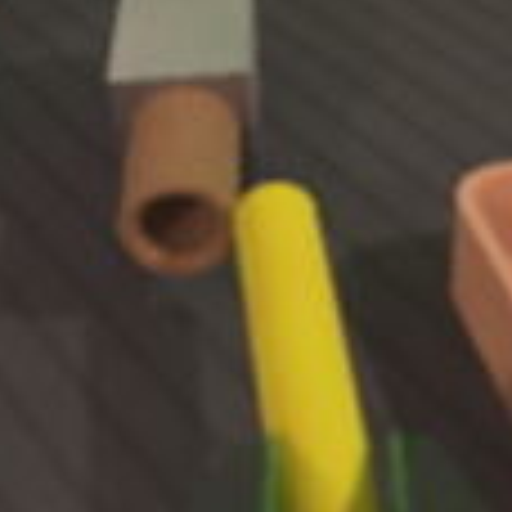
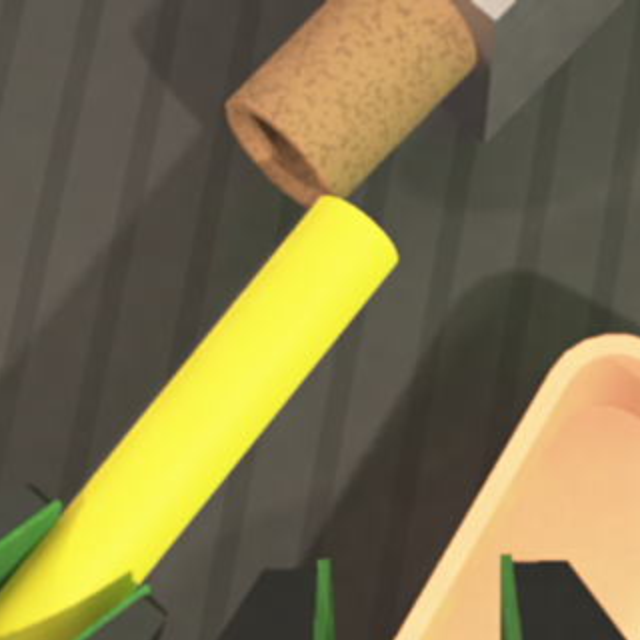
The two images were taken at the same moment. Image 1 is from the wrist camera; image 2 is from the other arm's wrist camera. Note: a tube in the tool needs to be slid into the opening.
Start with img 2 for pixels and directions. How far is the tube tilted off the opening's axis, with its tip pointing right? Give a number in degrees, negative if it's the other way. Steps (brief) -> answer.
Tip at (358, 231)
50 mm back along its center line: (106, 543)
If it were straight, that would be at (76, 519)
The difference has a component of 37.3 px right
At about 8.47 px/mm, that's 37.3 / 8.47 = 4.4 mm
Its back end leans asin(4.4 / 50) = 5° that way, so its tip points left
=> -5
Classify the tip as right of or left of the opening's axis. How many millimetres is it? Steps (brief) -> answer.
Tip at (358, 231), opening at (278, 158)
Gap along the axis ≈ 1.6 mm
Pushed straight in, it lands at (366, 222)
Its miss has a component of 107.9 px right
Scale that way ≈ 8.19 px/mm
Offset = 107.9 / 8.19 = 13.2 mm
=> right, 13.2 mm
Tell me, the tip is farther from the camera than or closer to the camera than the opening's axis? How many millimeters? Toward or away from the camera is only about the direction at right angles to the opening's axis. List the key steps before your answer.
Img 2: tip at (358, 231), opening at (278, 158)
Img 1: tip at (274, 216), opening at (178, 231)
Let g be the gap along the axis, d the offset away from img 2's camera, and s the offset to the right in img 2
s ≈ 13.2 mm
In img 2 it looks -1.0 mm out along the axis: 0.95 g + 0.3 d - 0.01 s = -1.0
In img 1 it looks -3.1 mm out along the axis: 0.63 g + 0.76 d + 0.15 s = -3.1
Solving: g = 1.6 mm, d = -8.0 mm
=> closer, 8.0 mm
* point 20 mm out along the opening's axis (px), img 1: (173, 318)
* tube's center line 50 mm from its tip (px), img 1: (319, 463)
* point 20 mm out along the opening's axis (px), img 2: (169, 268)
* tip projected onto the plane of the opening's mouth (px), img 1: (274, 210)
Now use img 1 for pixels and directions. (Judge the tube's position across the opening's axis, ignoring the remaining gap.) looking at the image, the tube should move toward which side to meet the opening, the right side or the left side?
the left side
